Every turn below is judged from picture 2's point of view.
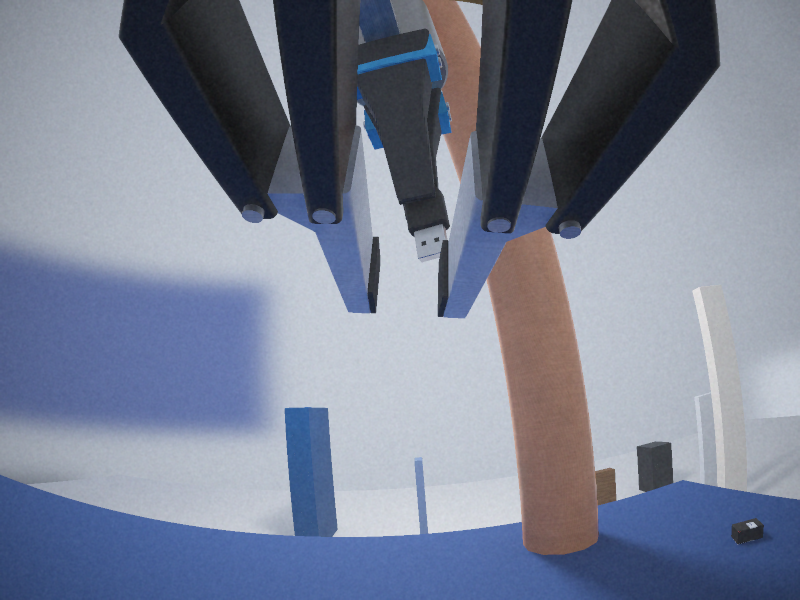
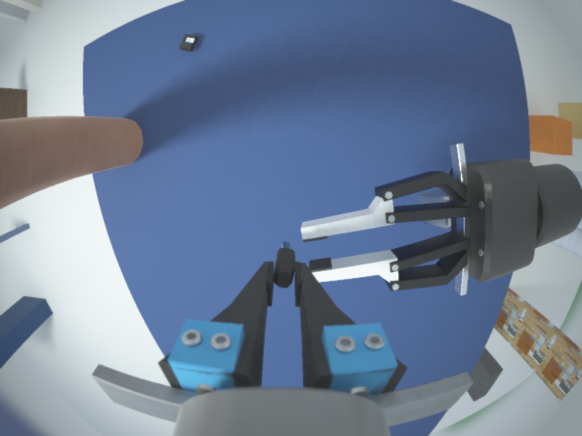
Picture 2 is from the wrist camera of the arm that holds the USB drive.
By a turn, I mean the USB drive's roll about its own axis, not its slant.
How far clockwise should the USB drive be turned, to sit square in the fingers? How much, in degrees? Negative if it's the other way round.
-9.4
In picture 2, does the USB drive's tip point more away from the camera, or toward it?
Away
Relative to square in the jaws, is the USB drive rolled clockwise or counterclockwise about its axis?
Clockwise
